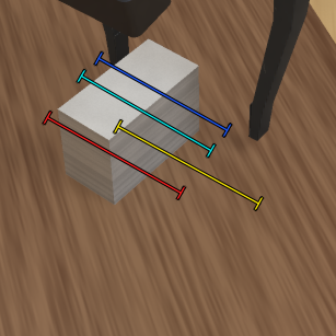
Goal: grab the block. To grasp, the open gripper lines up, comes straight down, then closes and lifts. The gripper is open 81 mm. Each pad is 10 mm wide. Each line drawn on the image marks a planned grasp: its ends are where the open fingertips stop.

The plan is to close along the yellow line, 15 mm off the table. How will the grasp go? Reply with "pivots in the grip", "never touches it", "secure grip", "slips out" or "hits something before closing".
hits something before closing
